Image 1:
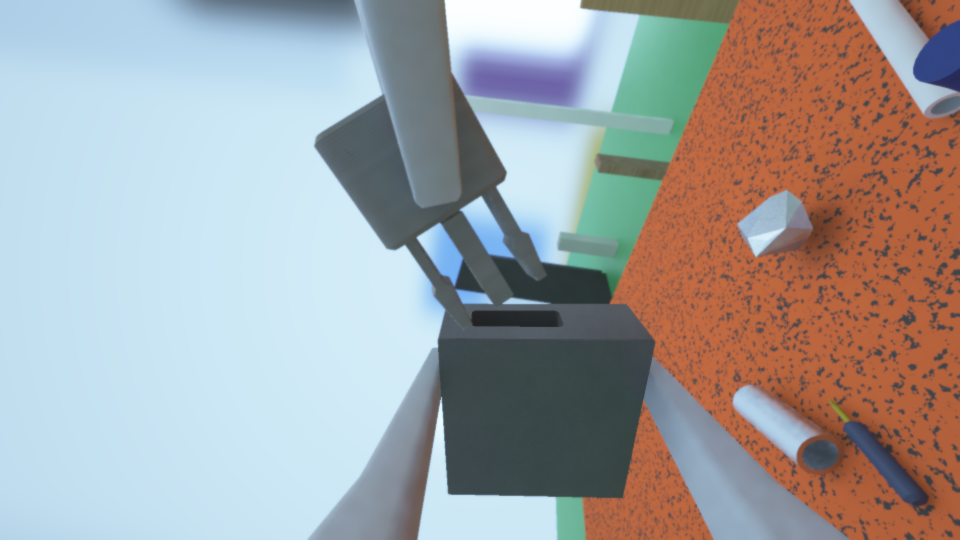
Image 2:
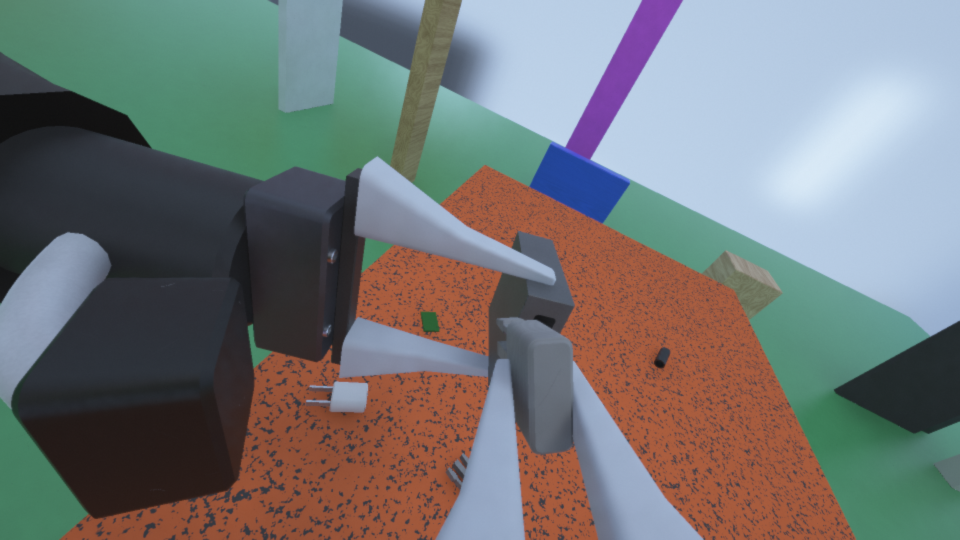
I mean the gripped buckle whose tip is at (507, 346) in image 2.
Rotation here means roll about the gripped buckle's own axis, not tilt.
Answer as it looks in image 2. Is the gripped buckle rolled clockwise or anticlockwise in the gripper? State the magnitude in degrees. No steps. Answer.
Anticlockwise, 2 degrees
